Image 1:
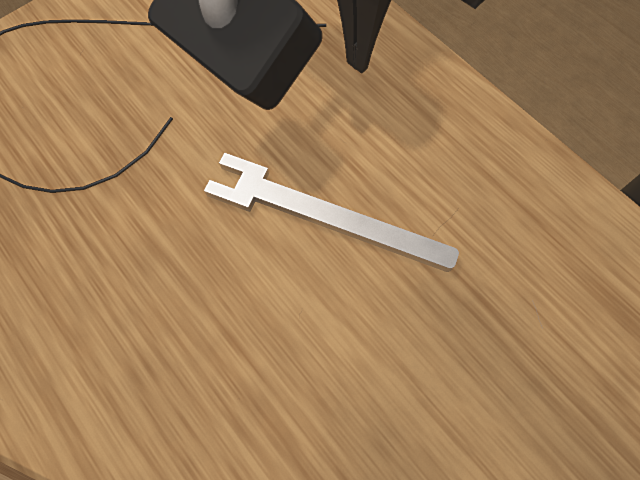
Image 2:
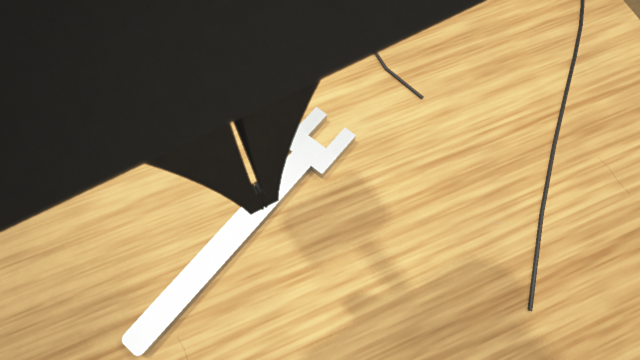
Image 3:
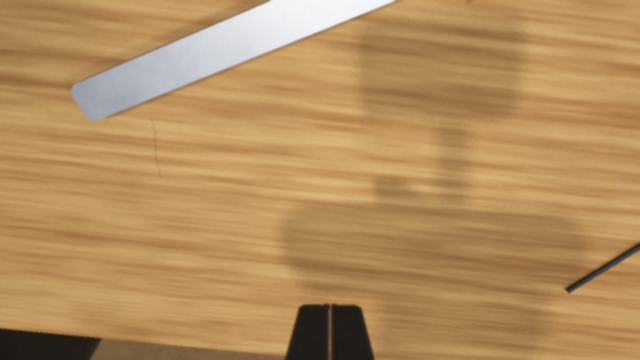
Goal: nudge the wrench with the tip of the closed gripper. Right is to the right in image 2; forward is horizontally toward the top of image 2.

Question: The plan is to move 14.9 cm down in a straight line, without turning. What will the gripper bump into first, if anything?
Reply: The table
